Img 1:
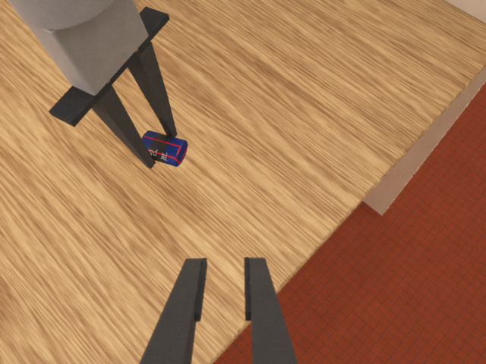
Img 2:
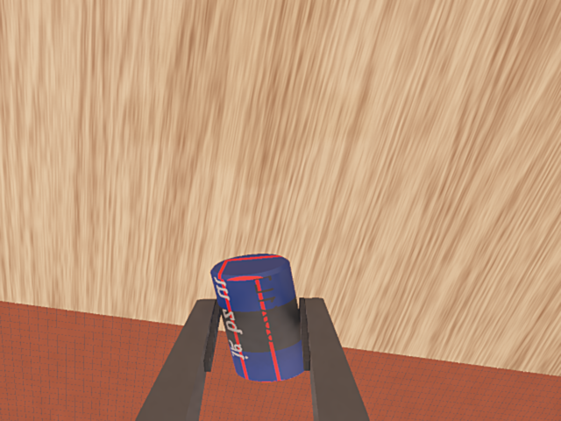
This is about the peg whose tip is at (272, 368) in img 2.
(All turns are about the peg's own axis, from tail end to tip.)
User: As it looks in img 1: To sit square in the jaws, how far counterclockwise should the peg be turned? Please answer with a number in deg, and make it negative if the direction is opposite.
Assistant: -9
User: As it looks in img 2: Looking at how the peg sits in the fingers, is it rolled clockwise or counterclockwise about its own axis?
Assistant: clockwise
